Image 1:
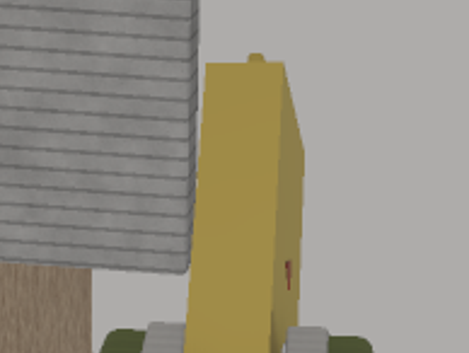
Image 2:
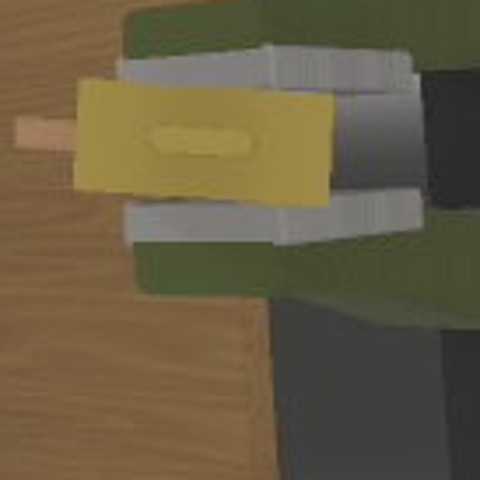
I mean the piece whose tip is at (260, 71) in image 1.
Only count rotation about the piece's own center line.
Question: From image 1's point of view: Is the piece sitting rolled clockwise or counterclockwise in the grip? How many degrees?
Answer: Counterclockwise, 6°

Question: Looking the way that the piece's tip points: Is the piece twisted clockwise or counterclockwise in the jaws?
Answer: Counterclockwise
